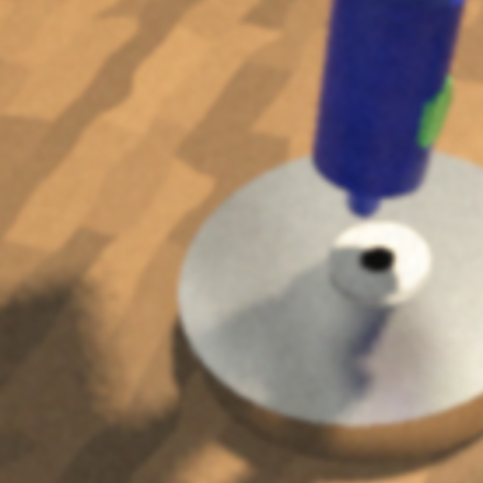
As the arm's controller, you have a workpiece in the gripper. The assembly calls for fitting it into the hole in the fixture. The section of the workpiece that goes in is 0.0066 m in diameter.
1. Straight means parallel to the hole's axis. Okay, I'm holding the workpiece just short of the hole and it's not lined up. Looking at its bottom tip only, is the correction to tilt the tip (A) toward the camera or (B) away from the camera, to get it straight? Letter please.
B

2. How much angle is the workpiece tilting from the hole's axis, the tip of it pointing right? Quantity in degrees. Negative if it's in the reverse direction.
-13

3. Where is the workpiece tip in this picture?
x=361, y=209

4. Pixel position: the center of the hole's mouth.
x=377, y=258

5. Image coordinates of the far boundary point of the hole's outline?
x=376, y=245

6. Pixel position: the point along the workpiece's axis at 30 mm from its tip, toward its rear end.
x=391, y=42

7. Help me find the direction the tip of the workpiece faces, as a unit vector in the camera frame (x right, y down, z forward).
[-0.18, 0.68, 0.71]

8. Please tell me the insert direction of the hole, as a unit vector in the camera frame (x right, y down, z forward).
[0.03, 0.59, 0.80]

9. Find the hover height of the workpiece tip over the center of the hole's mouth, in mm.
11.8 mm

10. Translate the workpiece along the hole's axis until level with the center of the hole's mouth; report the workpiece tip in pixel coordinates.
x=367, y=259
